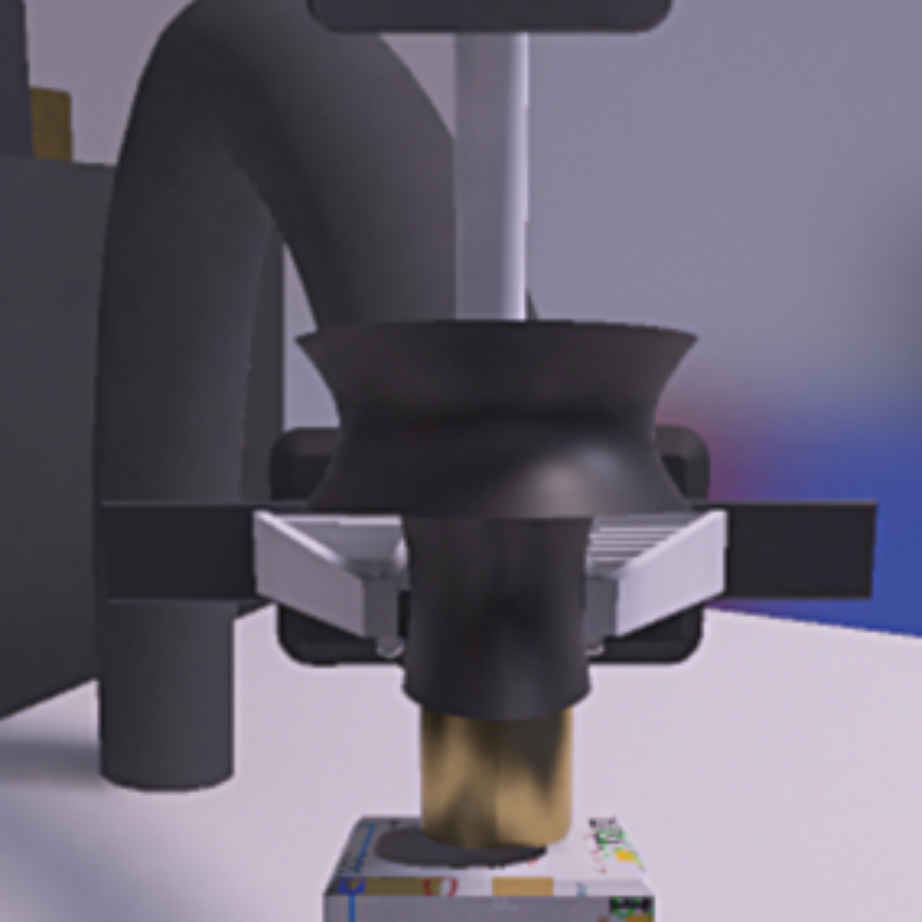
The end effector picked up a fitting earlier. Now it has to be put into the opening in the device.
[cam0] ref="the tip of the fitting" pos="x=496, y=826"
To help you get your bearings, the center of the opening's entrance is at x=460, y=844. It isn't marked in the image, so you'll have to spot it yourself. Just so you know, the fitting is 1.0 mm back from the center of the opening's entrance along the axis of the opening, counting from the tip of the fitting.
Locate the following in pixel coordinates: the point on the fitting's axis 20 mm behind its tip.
x=496, y=631

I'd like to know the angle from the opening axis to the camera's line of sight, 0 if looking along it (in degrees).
79

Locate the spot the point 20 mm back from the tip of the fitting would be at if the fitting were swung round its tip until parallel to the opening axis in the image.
x=496, y=630

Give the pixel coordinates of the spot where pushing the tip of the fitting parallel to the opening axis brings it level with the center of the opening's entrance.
x=496, y=836

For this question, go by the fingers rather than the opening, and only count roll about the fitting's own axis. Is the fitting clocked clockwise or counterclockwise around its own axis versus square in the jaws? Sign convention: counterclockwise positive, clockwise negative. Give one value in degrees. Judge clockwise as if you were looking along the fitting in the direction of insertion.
0

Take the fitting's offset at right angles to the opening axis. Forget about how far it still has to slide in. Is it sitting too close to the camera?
No

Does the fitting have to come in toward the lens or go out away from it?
in

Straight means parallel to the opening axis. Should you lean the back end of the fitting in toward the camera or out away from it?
away
